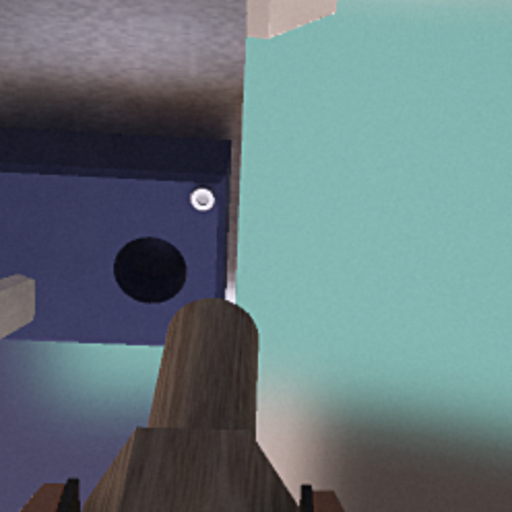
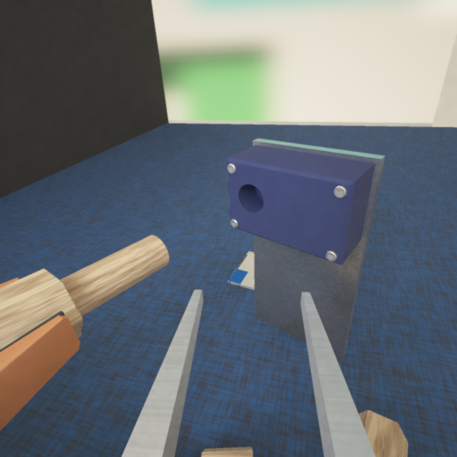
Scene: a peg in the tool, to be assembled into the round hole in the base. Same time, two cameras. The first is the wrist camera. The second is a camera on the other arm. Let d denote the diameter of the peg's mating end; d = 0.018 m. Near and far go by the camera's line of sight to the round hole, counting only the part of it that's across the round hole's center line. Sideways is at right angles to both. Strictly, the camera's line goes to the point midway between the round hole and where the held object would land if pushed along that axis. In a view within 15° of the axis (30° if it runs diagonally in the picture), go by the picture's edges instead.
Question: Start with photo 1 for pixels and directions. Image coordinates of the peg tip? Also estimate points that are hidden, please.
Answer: (212, 338)

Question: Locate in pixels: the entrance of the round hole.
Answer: (150, 270)

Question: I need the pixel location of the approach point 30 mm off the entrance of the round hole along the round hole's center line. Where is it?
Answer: (134, 322)

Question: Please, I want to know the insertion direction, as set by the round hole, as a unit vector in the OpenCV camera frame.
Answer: [-0.03, -0.40, 0.92]

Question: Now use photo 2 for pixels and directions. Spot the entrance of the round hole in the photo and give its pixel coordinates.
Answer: (250, 198)

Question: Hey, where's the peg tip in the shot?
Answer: (157, 250)

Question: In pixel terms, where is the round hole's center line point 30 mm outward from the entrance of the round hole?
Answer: (218, 218)

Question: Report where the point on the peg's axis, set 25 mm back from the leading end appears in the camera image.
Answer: (116, 273)

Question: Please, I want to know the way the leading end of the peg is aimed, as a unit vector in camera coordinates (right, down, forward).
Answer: [0.62, -0.38, 0.69]

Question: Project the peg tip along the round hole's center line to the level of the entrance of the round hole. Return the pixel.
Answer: (227, 208)

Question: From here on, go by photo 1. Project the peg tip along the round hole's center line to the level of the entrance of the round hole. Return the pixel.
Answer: (227, 230)

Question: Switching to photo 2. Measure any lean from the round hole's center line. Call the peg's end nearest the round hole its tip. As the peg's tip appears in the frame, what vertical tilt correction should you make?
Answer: Tip tilted up

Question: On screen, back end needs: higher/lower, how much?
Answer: Lower, 2°

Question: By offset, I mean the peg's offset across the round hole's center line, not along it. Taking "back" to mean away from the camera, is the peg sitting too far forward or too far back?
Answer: too far back

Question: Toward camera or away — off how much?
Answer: 22.4 mm away from the camera.

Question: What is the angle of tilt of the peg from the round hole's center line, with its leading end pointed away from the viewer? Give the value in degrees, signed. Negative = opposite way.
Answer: +1

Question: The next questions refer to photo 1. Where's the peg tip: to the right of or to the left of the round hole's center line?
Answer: right

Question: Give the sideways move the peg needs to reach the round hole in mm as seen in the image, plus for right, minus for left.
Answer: -16.6 mm

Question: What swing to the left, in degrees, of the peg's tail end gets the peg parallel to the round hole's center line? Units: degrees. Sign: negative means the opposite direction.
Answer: +1

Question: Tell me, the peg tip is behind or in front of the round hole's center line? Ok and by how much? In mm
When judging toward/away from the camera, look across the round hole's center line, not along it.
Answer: in front, 15.2 mm

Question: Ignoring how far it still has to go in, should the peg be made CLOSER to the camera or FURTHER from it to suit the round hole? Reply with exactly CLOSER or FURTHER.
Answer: FURTHER
